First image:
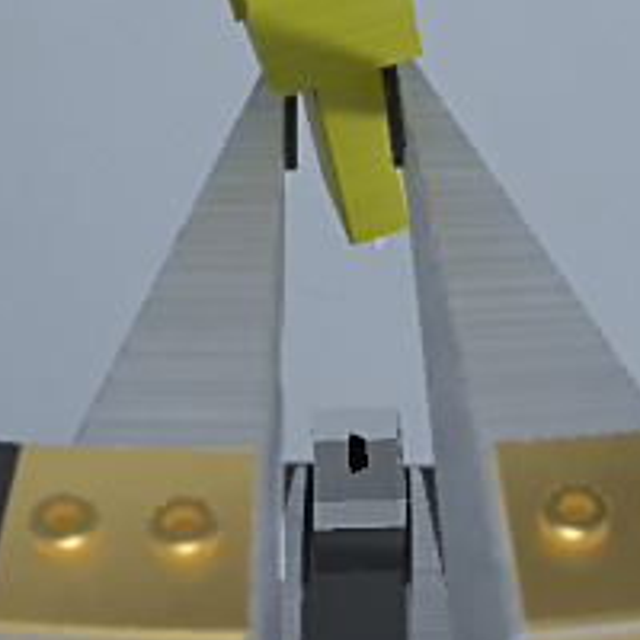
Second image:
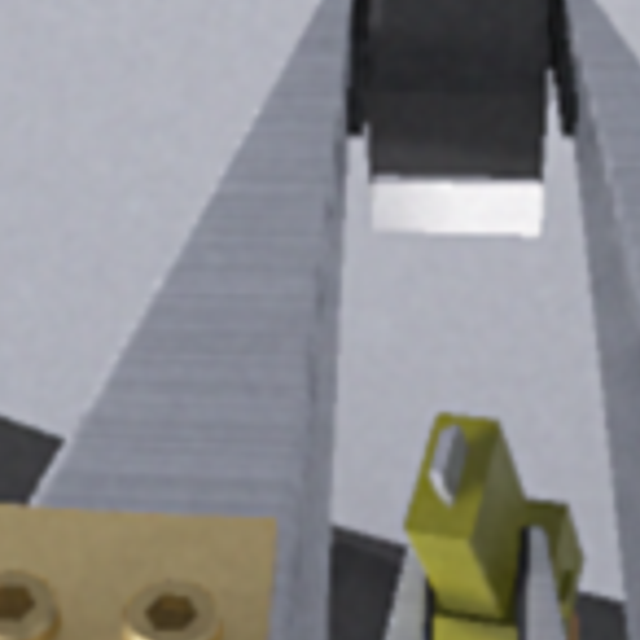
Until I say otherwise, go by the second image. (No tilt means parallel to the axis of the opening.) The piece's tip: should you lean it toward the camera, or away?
toward
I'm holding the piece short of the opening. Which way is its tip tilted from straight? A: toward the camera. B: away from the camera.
B
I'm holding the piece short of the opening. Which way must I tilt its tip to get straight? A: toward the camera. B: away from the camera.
A
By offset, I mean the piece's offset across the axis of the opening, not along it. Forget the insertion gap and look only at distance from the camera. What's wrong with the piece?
Too close to the camera.
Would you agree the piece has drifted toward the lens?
Yes
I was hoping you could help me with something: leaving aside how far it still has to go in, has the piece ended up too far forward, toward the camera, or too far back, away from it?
forward
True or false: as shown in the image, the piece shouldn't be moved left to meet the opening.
True
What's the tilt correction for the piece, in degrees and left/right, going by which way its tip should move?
11° right
